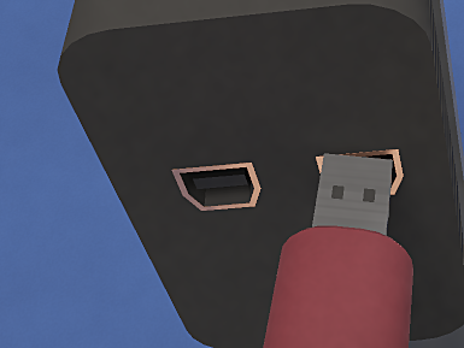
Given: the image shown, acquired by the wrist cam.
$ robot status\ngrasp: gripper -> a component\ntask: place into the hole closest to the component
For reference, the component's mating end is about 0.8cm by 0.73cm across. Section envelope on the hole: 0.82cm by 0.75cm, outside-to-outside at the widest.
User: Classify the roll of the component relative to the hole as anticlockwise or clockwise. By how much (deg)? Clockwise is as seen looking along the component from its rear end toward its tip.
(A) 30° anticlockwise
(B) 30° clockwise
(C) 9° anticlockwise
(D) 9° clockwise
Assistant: D
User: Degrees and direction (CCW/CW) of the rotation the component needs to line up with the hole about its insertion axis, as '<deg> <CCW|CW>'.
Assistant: 9 CCW
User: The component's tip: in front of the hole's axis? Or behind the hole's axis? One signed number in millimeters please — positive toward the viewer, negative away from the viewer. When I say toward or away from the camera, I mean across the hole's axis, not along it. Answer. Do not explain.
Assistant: 1
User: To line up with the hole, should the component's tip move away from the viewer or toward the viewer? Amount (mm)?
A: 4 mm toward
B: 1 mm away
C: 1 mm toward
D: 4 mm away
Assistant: B
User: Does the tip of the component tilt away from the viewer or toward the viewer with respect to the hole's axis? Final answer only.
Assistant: away
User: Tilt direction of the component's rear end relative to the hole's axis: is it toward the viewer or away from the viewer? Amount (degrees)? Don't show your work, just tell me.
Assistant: 7° toward
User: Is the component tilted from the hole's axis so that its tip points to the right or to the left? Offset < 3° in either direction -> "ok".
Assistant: right
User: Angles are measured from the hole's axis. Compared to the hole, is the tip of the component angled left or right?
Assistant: Right.
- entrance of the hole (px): (362, 175)
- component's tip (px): (357, 176)
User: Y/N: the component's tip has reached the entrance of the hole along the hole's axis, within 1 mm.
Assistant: yes
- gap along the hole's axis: 1 mm
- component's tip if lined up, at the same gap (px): (362, 182)
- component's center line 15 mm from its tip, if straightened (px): (359, 296)
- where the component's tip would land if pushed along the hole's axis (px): (357, 169)
